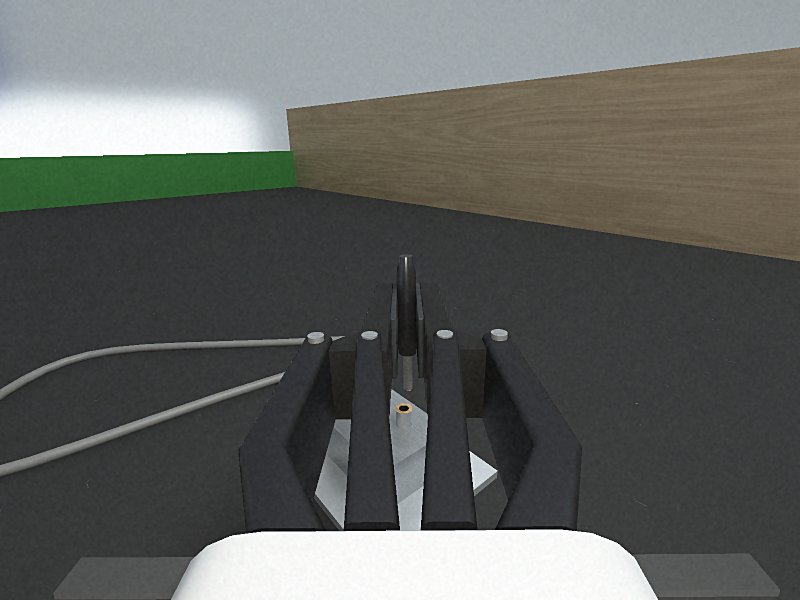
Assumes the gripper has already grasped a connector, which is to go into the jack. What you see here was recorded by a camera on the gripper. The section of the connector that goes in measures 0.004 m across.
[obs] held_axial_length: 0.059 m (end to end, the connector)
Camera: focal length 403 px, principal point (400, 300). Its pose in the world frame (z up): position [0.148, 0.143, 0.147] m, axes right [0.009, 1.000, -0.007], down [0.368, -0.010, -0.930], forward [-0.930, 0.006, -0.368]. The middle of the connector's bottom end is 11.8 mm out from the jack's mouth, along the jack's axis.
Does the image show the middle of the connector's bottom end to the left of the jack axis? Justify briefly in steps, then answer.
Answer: Tip at (408, 388), jack at (403, 408)
Gap along the axis ≈ 11.8 mm
Pushed straight in, it lands at (408, 411)
Its miss has a component of 4.1 px to the right
Scale that way ≈ 2.23 px/mm
Offset = 4.1 / 2.23 = 1.8 mm
=> no

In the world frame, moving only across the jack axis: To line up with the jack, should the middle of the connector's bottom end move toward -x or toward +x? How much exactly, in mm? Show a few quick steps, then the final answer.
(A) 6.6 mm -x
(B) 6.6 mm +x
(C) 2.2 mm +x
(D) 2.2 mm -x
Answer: Move to the right ≈ -1.9 mm, along [0.02, 1.00, 0.00]
Move further from the camera ≈ 2.2 mm, along [-1.00, 0.02, 0.00]
x: -1.9 × 0.02 + 2.2 × -1.0 = -2.2 mm
=> D

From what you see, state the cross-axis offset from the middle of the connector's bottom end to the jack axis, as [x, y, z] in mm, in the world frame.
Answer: [-2.2, -1.8, 0.0]

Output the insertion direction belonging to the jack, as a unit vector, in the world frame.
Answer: [0.00, 0.00, -1.00]

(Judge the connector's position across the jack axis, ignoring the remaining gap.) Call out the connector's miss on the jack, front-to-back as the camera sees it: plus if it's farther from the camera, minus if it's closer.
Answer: -2.2 mm

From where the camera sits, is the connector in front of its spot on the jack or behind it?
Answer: in front

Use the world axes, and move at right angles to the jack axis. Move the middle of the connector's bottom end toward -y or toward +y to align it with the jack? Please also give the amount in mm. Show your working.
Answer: Move to the right ≈ -1.9 mm, along [0.02, 1.00, 0.00]
Move further from the camera ≈ 2.2 mm, along [-1.00, 0.02, 0.00]
y: -1.9 × 1.0 + 2.2 × 0.02 = -1.9 mm
=> 1.9 mm -y

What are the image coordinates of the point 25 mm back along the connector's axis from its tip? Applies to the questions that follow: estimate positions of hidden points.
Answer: (407, 337)

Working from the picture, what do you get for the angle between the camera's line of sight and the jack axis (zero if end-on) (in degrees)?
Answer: 53

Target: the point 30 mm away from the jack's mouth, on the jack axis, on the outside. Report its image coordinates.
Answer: (403, 349)

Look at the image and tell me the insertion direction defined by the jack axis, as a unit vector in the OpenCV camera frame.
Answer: [0.01, 0.93, 0.37]

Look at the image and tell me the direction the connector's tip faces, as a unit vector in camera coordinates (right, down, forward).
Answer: [0.02, 0.93, 0.35]
